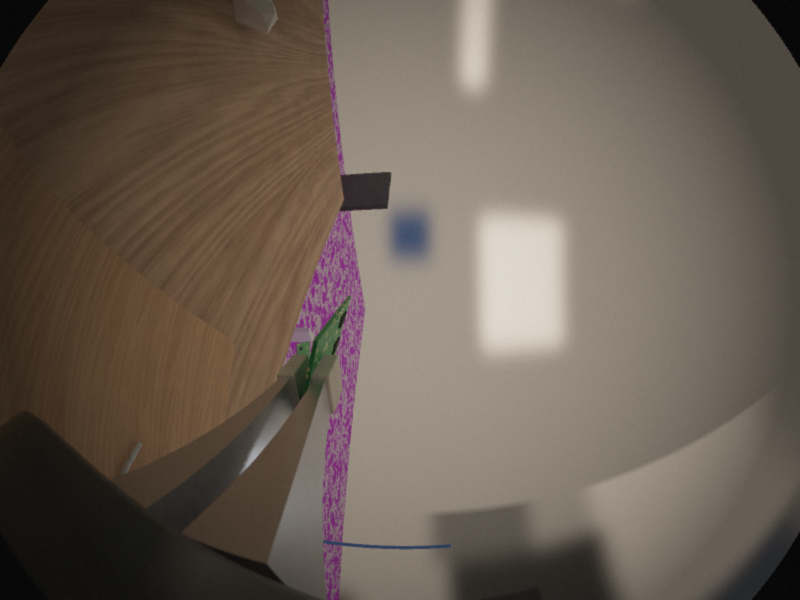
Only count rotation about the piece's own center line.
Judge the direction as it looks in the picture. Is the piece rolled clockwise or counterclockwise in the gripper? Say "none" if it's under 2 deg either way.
Clockwise

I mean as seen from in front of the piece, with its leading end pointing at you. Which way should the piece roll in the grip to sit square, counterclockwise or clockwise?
Clockwise

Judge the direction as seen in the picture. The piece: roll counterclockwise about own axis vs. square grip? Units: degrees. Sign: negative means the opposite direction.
-19
